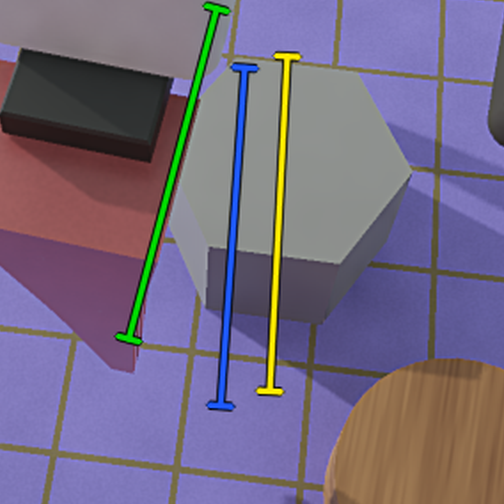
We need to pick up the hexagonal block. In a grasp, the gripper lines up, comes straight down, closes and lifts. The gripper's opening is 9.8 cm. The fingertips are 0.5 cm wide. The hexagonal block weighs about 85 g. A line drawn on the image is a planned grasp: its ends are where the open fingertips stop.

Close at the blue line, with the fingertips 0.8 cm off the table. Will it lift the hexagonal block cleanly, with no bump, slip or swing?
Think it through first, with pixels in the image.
Open fingertips: (220, 405) and (244, 67)
Way in: clear.
The fingers overlap it by 3.1 cm from their tips.
Width at the pads: 5.2 cm
Once gripped, the pads press on it head-on.
Weight: about 85 g
Center of mass: (279, 193), 1.1 cm horizontally from the middle of where it's gripped
The pads can hold that.
Answer: Yes.
